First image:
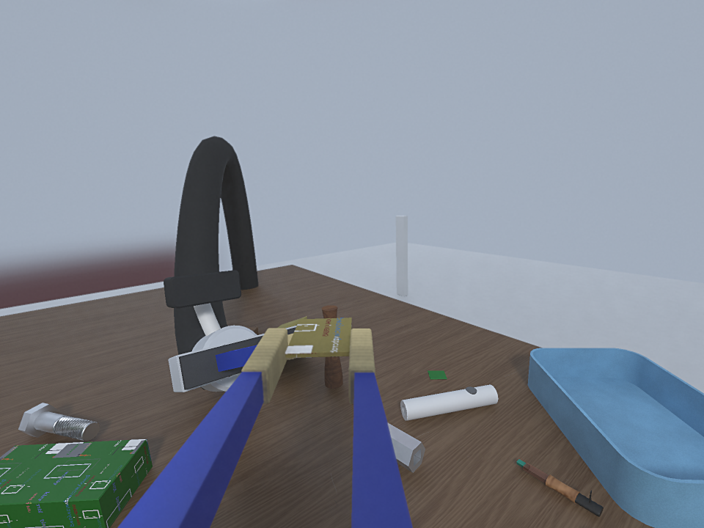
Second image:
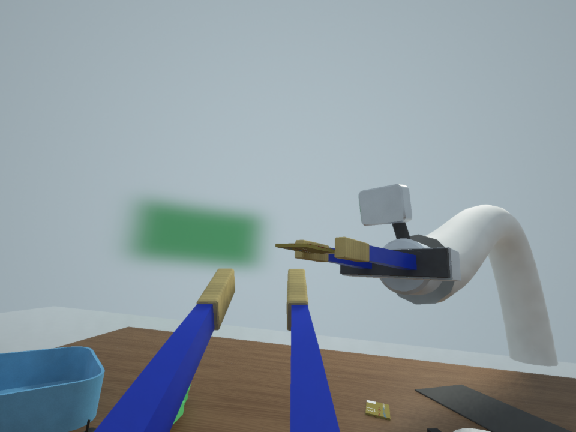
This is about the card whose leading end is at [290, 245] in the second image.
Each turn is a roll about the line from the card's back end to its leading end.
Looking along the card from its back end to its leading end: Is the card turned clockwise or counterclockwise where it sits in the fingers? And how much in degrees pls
2 deg counterclockwise
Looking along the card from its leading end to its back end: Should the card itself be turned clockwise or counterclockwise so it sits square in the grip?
Counterclockwise
